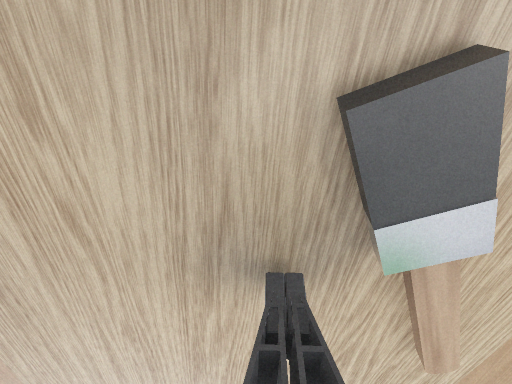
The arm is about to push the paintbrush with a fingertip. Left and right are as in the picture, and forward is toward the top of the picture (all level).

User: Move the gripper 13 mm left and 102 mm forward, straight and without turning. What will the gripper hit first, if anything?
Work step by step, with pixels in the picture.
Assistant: Path of the gripper's tip: [283, 286] to [254, 23]
Height above the table: 7 mm to 7 mm
Nothing is in the way.
Answer: Nothing

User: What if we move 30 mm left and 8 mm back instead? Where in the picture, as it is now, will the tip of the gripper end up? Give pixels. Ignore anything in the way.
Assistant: [219, 295]

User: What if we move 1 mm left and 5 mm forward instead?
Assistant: [280, 279]
